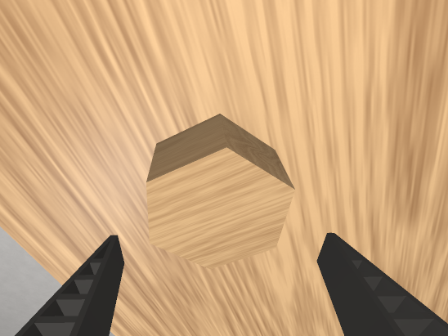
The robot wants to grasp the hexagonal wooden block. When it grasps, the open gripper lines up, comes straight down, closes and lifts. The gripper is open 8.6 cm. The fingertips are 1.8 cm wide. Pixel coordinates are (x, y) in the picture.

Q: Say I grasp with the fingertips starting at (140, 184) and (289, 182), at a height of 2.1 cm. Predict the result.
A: It's held firmly, and lifts cleanly.
